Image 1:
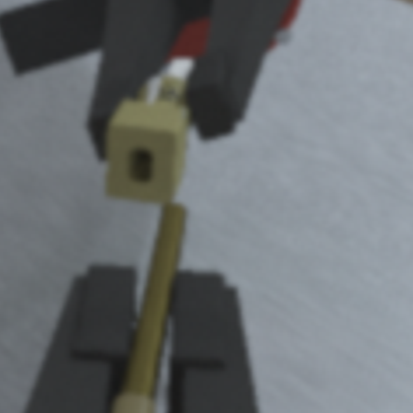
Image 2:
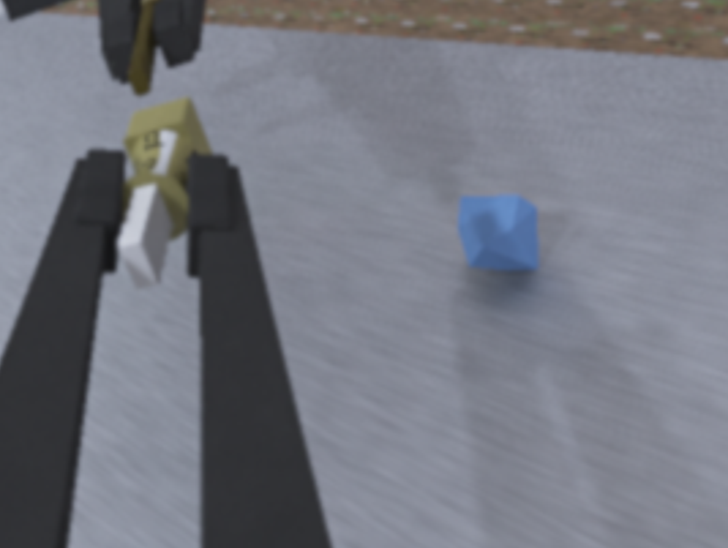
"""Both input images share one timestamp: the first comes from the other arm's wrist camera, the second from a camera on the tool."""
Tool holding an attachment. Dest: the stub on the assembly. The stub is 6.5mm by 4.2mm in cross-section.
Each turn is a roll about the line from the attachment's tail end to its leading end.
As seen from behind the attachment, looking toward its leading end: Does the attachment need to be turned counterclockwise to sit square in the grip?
no
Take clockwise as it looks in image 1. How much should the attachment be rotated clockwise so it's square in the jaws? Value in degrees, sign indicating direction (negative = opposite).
-22.4
